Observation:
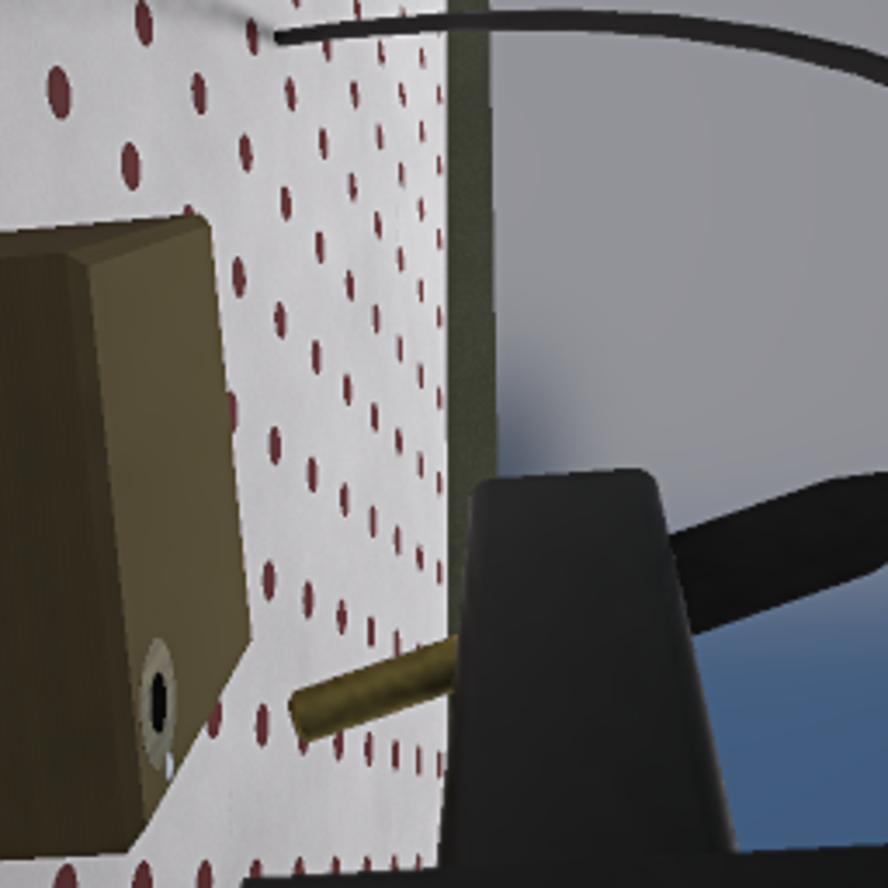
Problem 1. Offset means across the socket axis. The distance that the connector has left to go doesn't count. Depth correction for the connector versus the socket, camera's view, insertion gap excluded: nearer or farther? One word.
farther

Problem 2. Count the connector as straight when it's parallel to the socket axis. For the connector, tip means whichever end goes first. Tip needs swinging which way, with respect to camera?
Away from the camera.

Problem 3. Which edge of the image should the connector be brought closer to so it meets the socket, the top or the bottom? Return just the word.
top

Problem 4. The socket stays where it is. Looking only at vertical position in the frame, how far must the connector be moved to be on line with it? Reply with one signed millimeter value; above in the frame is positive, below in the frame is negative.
+2 mm

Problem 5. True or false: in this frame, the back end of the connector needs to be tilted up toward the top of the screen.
False

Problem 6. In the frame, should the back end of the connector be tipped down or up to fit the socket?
down

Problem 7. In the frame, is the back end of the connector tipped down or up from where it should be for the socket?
up
